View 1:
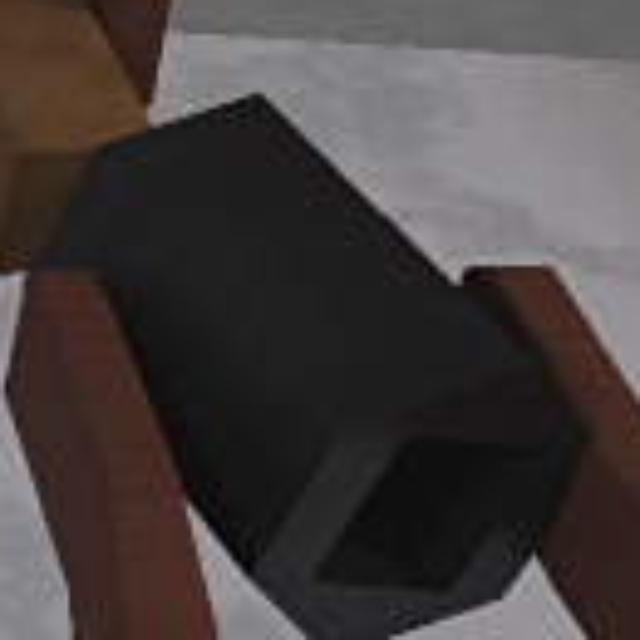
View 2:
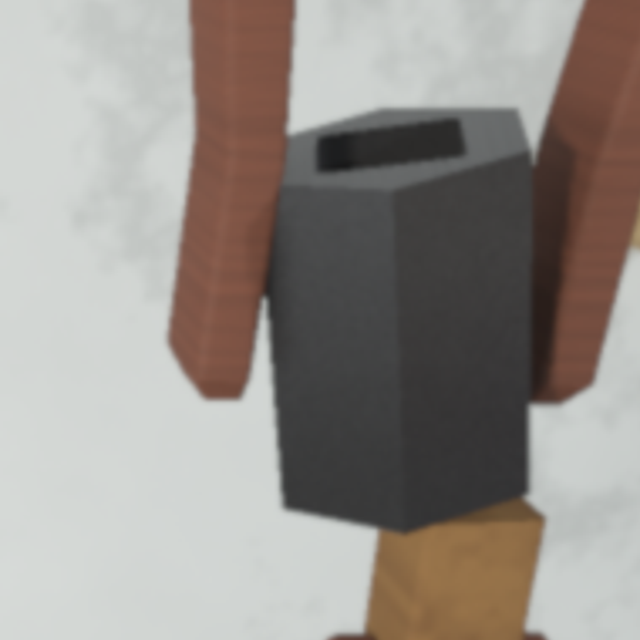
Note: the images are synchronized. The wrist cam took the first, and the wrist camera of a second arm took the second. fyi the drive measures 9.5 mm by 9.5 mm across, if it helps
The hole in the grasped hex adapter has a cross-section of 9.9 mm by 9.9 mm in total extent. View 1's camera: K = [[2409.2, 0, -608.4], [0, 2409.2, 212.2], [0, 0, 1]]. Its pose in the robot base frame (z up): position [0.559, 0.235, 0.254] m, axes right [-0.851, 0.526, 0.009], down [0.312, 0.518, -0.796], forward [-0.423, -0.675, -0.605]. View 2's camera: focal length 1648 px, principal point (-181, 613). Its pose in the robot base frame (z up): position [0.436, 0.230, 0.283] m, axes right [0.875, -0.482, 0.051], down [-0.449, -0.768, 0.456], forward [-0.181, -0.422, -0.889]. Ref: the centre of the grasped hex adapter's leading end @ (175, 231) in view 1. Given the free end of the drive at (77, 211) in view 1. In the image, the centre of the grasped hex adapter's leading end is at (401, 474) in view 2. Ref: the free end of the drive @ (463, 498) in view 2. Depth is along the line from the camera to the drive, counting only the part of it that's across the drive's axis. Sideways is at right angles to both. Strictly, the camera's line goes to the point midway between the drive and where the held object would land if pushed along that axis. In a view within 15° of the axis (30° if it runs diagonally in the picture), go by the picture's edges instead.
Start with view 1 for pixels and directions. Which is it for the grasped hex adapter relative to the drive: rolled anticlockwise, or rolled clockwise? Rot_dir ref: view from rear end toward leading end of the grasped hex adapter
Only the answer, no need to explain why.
clockwise

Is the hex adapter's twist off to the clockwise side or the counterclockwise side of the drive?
clockwise

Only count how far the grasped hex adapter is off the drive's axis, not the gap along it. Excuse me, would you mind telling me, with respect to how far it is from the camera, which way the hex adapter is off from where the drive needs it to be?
Too far from the camera
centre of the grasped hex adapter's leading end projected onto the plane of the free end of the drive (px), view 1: (163, 208)
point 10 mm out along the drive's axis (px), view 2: (484, 377)
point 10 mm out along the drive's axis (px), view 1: (128, 317)
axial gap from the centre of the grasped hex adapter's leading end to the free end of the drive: 2.3 mm

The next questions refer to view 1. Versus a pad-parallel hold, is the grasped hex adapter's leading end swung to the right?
no

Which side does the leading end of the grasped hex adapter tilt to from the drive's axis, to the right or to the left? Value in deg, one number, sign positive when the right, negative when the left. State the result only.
-10
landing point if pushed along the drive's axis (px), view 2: (397, 501)
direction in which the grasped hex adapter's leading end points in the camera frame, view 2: [0.20, 0.86, 0.48]

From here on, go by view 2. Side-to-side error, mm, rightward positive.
-4.8 mm
